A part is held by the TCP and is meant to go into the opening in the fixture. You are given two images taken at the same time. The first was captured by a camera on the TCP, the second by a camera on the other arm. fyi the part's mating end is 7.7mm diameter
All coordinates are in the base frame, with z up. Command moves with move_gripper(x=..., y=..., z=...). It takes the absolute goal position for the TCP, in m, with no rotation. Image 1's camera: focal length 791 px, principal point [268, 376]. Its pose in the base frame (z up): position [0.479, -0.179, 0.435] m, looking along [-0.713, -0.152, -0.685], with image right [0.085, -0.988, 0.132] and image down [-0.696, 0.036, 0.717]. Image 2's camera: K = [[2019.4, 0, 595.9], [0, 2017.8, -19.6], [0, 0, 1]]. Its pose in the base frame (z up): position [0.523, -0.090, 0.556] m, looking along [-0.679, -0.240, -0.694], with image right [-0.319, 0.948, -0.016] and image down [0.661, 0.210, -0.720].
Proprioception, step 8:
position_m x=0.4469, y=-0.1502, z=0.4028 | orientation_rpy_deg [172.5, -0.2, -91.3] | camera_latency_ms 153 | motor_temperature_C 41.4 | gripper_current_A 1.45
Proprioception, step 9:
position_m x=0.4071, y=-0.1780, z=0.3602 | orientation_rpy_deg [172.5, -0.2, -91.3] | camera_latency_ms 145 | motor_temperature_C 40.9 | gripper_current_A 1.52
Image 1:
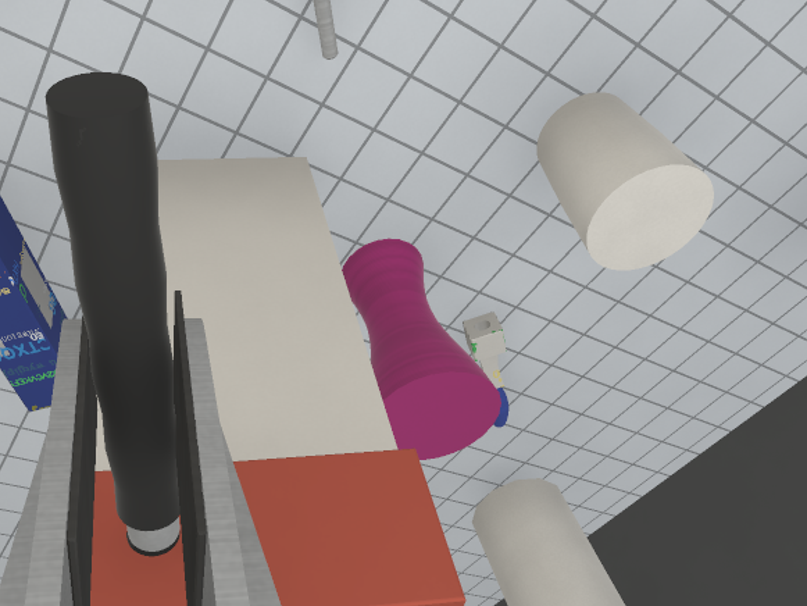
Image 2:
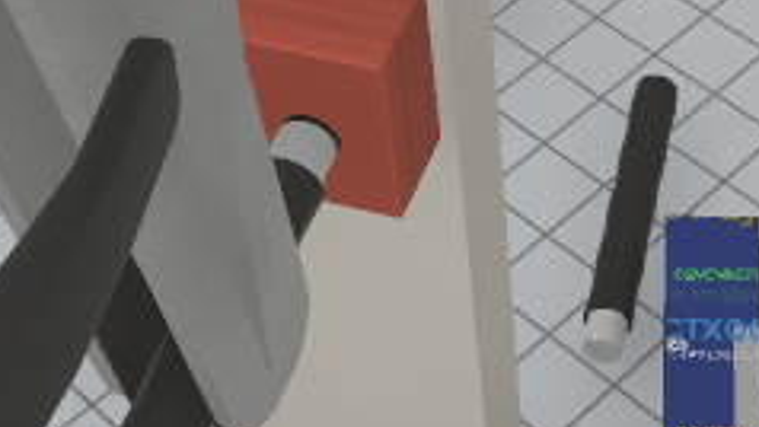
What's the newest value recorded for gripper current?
1.52 A
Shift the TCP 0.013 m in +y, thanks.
move_gripper(x=0.4071, y=-0.1650, z=0.3602)
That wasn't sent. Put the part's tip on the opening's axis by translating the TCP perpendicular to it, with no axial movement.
move_gripper(x=0.4071, y=-0.1779, z=0.3602)
